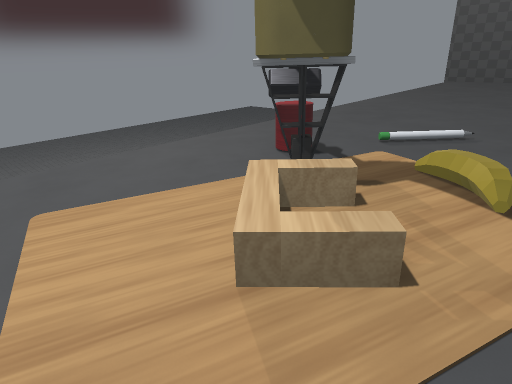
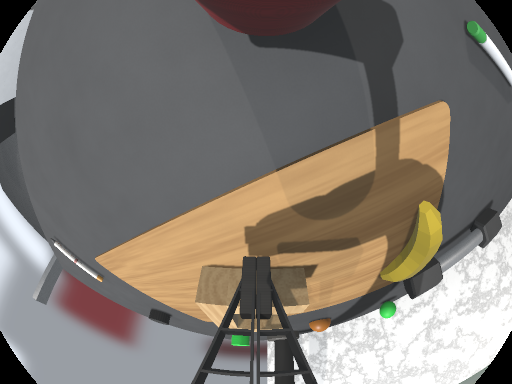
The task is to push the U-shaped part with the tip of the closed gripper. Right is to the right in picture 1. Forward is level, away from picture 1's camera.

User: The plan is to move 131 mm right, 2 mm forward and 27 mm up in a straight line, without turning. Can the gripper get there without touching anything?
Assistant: Yes.
